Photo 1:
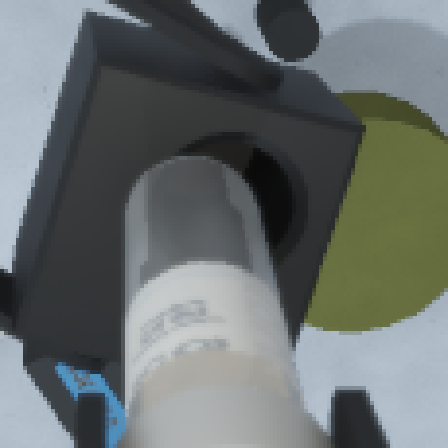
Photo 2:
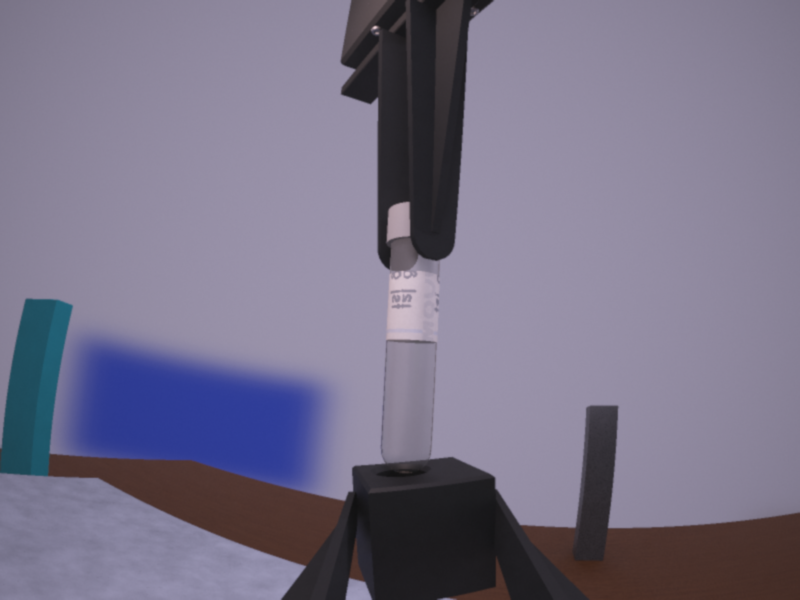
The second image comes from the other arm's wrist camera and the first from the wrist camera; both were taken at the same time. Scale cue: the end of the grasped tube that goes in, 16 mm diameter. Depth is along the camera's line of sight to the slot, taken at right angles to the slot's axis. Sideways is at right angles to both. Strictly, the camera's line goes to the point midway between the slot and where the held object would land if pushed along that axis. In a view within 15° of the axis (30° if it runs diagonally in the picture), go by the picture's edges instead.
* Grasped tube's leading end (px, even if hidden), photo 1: (189, 200)
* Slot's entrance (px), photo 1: (229, 209)
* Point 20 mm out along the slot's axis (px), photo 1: (251, 255)
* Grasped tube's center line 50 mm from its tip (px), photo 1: (209, 370)
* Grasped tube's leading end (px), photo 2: (404, 472)
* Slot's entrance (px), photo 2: (400, 470)
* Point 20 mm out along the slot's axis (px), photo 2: (398, 410)
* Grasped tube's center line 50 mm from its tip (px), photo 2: (412, 315)
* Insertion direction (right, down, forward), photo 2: [0.04, 0.98, -0.18]
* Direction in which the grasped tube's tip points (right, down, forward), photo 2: [-0.05, 0.99, -0.16]
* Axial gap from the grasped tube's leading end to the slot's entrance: 0.3 mm
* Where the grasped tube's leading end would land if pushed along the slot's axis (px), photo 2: (404, 473)
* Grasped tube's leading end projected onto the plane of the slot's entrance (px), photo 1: (189, 199)
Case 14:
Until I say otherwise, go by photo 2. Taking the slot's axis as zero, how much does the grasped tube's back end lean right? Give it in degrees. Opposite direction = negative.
+5
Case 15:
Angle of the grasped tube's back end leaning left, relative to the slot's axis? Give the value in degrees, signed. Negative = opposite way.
-5
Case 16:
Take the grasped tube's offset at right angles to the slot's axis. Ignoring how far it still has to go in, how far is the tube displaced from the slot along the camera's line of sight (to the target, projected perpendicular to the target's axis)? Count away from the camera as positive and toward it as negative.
-5.0 mm
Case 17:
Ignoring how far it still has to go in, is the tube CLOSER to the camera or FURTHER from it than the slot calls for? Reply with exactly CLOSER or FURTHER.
CLOSER
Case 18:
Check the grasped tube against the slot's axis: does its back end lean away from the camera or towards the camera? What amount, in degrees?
Towards, 1°
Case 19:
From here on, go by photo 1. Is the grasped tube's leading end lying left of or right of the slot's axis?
Left
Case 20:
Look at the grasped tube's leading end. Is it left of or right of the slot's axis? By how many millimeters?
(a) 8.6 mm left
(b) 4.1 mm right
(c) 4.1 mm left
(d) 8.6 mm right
c
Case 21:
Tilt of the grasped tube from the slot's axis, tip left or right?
Right
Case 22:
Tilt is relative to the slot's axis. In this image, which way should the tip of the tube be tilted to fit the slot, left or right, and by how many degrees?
Left, 5 degrees
